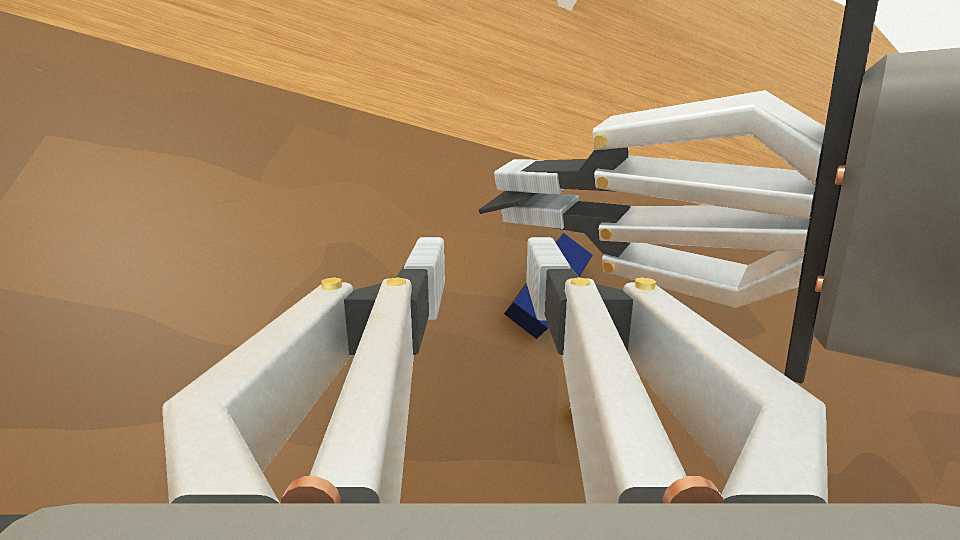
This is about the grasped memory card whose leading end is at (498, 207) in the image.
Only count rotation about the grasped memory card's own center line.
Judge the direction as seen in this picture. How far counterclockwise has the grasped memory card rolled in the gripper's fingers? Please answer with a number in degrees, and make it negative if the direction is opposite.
16
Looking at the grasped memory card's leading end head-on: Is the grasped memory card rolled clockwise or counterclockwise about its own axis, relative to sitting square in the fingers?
counterclockwise
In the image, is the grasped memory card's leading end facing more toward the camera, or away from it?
toward
